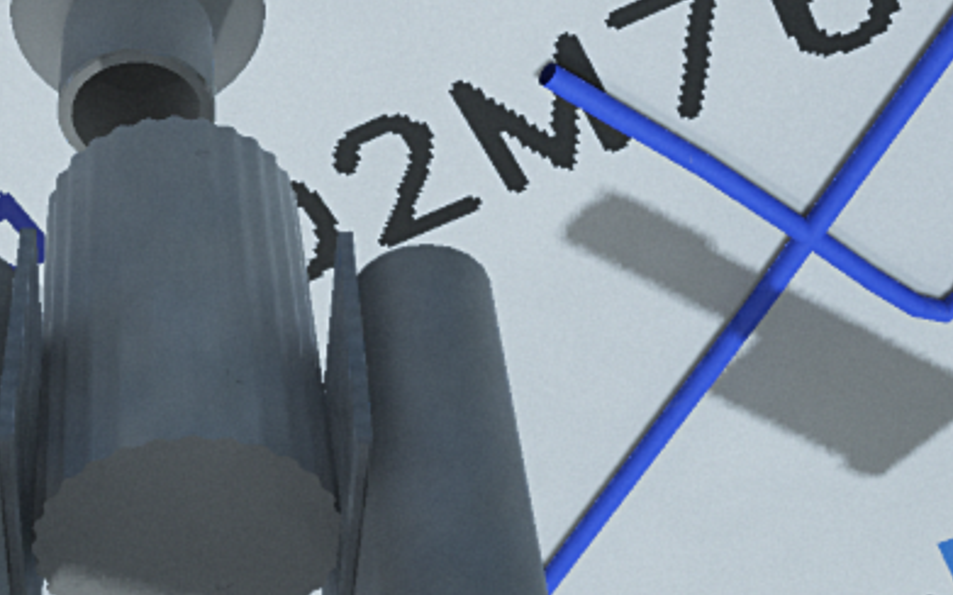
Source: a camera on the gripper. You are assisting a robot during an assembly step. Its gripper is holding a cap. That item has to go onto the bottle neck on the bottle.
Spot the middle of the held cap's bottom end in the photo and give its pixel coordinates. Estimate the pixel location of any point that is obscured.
[172, 217]
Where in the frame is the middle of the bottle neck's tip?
[136, 115]
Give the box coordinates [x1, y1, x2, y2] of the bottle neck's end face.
[57, 50, 215, 175]
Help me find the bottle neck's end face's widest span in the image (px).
159
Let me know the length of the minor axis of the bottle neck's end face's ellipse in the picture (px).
125
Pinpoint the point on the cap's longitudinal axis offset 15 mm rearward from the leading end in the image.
[180, 370]
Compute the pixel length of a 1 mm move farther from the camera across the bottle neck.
10.5
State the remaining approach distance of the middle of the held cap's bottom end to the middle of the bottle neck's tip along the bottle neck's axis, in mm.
12.0 mm
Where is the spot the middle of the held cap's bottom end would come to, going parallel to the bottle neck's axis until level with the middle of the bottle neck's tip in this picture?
[171, 112]
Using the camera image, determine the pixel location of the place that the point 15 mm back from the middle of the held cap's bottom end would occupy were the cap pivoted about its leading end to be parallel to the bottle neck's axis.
[174, 376]
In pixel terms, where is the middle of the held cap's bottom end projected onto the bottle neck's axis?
[135, 220]
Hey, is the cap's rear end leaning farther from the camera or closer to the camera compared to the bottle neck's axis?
Closer
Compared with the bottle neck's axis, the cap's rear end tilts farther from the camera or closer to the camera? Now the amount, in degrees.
2° closer
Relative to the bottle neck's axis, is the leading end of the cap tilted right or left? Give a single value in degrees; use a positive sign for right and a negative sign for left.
-1
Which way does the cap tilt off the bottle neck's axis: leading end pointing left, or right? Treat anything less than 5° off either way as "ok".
ok
